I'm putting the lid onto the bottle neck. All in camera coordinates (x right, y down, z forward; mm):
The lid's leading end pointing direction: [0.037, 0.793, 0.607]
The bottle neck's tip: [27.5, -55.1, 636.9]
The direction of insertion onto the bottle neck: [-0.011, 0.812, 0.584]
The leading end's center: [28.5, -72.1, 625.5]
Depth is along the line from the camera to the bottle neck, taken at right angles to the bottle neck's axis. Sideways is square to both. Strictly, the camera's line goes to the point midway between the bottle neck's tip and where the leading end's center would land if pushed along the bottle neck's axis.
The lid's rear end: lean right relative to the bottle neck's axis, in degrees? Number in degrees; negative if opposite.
-3
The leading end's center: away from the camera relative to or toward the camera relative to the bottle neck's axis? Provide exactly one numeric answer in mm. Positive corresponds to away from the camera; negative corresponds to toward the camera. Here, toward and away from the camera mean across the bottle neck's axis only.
0.7
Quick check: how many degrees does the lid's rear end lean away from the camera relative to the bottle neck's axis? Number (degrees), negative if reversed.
-2
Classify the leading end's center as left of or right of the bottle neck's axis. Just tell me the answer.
Right
